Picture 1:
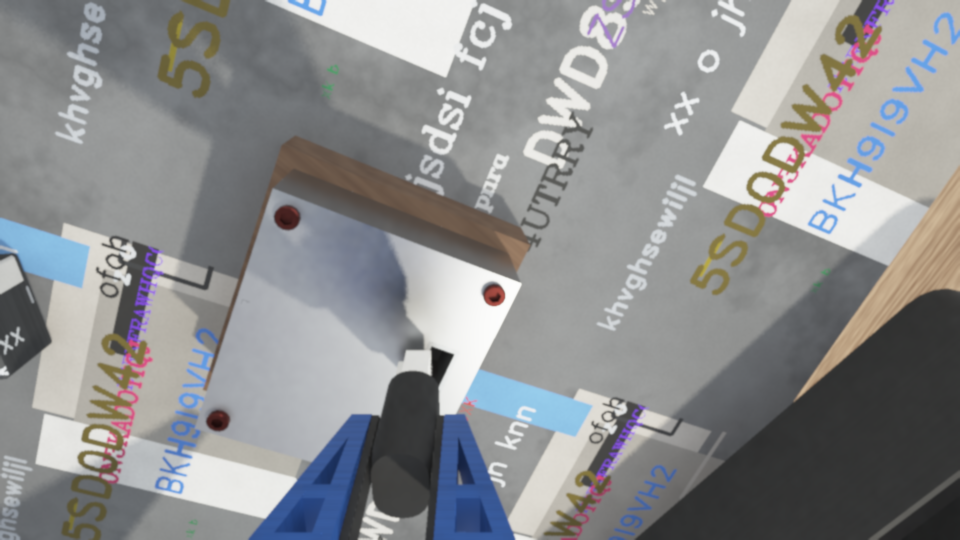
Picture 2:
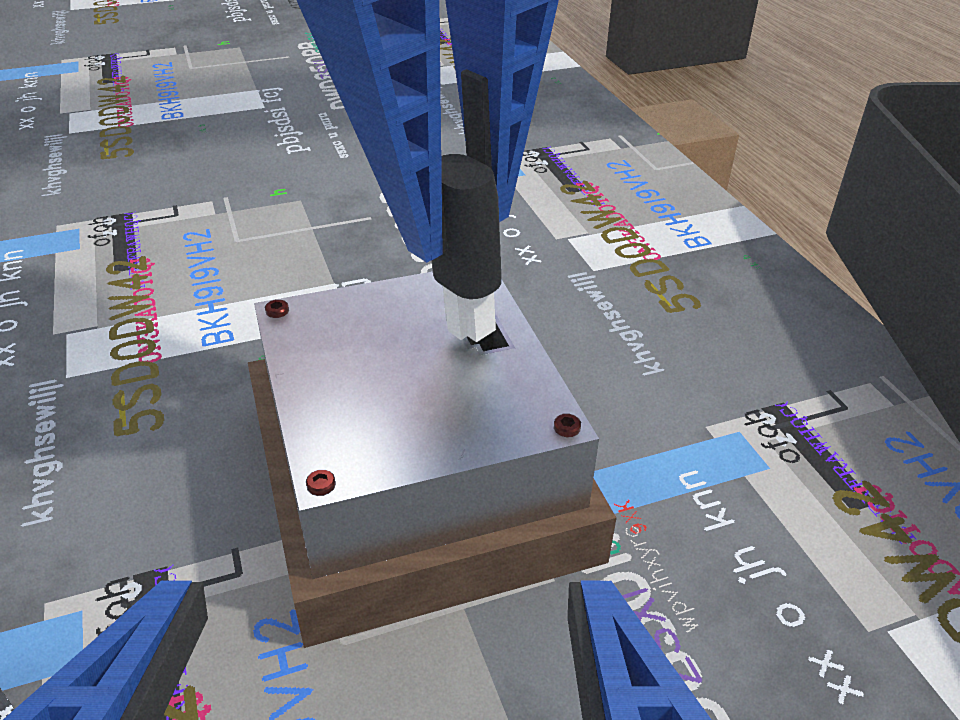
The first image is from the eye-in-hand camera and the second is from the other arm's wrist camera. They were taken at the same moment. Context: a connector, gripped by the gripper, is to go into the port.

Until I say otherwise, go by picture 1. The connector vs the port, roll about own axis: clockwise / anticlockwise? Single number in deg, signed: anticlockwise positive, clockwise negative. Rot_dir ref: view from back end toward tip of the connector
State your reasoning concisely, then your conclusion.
Across its tip, its midline runs from (403, 368) to (435, 368)
Matched to the port, that would run from (404, 363) to (434, 374)
So it's rolled about 24° anticlockwise
Answer: 24

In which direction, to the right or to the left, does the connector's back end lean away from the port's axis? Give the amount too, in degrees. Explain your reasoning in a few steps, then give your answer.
Tip at (419, 368)
30 mm back along its center line: (407, 439)
If it were straight, that would be at (418, 440)
The difference has a component of 10.2 px to the left
At about 4.5 px/mm, that's 10.2 / 4.5 = 2.3 mm
Its back end leans asin(2.3 / 30) = 4° that way, so its tip points to the right
Answer: left, 4 deg

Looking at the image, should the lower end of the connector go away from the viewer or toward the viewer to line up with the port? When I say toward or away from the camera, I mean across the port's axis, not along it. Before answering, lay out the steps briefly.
Picture 1: tip at (419, 368), port at (435, 367)
Picture 2: tip at (470, 326), port at (488, 334)
Let g be the gap along the axis, d the offset away from picture 1's camera, and s the offset to the right in picture 1
s ≈ -4.4 mm
In picture 1 it looks 0.2 mm out along the axis: 0.52 g + 0.85 d + 0.02 s = 0.2
In picture 2 it looks 2.1 mm out along the axis: 0.78 g - 0.46 d + 0.42 s = 2.1
Solving: g = 3.9 mm, d = -2.0 mm
Answer: away
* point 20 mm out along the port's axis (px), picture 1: (436, 410)
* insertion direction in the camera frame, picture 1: [-0.08, -0.37, 0.93]
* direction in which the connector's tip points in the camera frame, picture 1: [0.00, -0.36, 0.93]
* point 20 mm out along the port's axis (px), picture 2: (490, 270)
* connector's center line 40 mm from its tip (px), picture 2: (460, 189)
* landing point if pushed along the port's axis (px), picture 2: (470, 337)
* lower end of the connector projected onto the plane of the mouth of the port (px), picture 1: (419, 361)

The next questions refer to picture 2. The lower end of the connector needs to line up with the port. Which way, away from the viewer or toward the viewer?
away

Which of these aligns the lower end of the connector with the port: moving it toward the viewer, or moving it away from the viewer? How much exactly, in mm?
away, 1.4 mm

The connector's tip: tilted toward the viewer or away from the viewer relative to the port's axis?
away
